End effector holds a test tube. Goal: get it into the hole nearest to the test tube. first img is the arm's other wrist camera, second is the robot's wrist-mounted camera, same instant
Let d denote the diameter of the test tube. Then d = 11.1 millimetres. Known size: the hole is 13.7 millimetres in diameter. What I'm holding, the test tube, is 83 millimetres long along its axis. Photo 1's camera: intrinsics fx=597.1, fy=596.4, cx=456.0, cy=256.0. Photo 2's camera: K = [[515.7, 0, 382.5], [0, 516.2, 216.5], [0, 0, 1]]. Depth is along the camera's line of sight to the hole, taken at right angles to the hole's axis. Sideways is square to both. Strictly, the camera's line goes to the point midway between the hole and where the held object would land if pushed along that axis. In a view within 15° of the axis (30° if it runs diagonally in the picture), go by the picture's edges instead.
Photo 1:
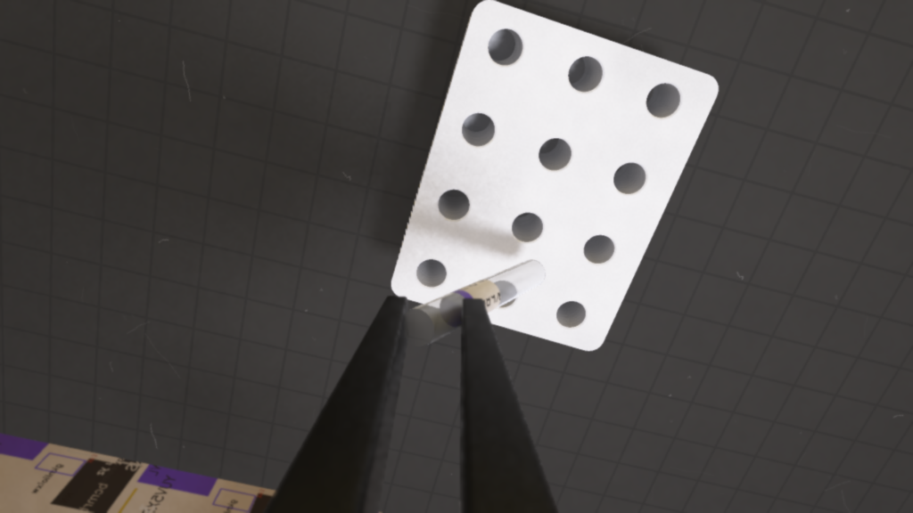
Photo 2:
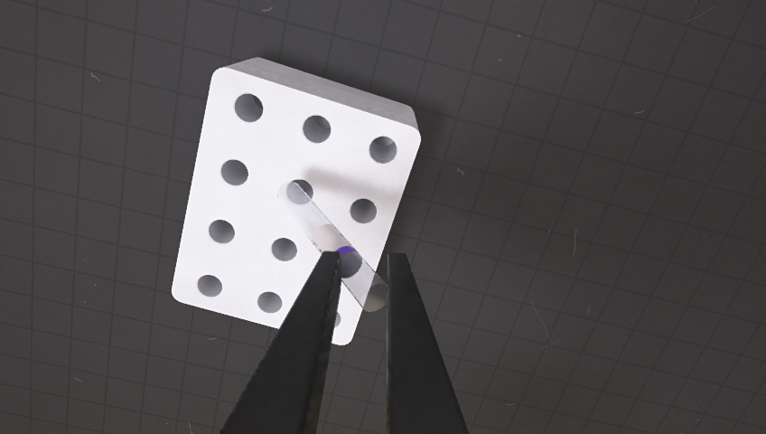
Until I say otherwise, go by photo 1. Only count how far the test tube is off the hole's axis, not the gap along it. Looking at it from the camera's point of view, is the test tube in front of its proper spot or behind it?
behind

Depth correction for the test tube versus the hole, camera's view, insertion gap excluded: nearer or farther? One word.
nearer

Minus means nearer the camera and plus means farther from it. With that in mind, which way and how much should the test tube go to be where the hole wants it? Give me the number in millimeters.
-9.0 mm

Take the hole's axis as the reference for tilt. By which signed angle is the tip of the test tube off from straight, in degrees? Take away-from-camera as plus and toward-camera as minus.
+19°

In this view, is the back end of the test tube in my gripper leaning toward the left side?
Yes

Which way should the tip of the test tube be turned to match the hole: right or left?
Left

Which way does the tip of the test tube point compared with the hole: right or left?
Right

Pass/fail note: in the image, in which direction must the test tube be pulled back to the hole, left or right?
Right

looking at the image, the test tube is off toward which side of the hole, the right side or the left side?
the left side

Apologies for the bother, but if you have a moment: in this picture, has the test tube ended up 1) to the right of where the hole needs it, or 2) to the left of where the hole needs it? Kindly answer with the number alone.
2
